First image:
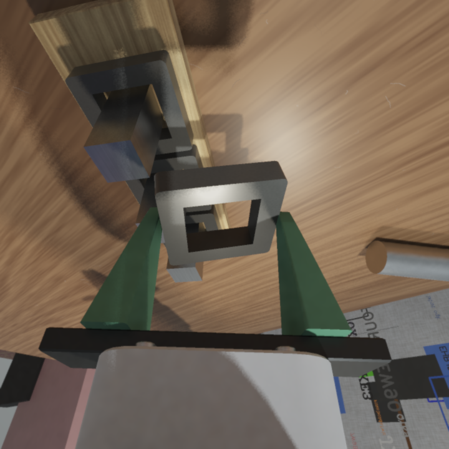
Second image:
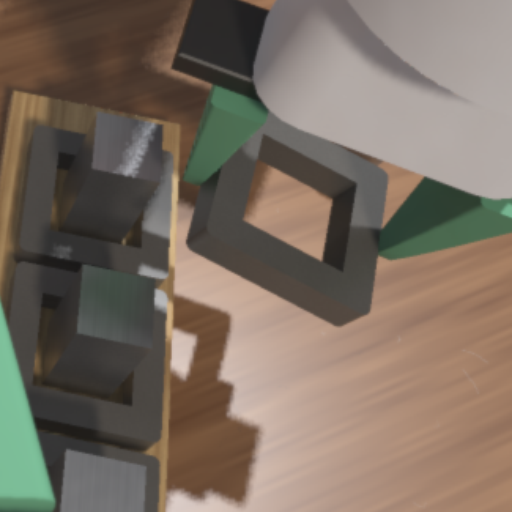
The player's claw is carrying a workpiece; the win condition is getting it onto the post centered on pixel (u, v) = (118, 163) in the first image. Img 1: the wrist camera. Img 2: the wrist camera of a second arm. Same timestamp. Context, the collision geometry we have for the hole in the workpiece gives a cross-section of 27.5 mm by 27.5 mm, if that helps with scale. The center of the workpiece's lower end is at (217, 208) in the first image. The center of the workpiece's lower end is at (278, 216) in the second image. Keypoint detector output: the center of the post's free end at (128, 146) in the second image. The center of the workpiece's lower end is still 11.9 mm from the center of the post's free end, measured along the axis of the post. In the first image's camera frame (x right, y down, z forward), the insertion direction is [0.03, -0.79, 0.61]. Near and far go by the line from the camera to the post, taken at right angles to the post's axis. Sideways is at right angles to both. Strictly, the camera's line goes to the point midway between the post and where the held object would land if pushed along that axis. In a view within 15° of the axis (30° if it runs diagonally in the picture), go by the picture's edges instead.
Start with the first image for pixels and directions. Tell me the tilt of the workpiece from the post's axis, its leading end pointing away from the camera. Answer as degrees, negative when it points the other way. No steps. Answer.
5

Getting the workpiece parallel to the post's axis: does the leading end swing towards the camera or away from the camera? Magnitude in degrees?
towards, 5 deg

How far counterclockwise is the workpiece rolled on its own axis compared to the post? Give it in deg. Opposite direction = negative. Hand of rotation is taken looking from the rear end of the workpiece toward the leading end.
-12

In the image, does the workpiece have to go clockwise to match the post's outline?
No.

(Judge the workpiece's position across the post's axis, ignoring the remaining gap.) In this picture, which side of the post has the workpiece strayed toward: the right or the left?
It has strayed toward the right.

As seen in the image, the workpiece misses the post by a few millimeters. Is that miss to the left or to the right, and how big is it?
To the right, 41.8 mm

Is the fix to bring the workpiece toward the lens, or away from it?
Toward the lens, 1.8 mm.

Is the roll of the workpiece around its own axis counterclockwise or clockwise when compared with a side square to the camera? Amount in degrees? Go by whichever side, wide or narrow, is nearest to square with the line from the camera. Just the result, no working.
clockwise, 9 deg

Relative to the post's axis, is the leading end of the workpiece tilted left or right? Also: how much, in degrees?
left, 10 deg

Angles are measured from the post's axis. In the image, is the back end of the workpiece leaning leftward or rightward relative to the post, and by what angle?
Rightward, 10°
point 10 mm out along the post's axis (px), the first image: (111, 180)
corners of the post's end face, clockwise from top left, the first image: (83, 146), (130, 140), (149, 177), (107, 182)
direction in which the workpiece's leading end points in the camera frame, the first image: [-0.17, -0.76, 0.63]
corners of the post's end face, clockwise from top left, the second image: (97, 111), (163, 124), (160, 182), (91, 168)
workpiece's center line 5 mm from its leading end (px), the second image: (289, 208)
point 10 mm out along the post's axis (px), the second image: (138, 127)
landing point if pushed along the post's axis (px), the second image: (260, 236)
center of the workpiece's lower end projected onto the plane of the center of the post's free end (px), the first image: (218, 187)
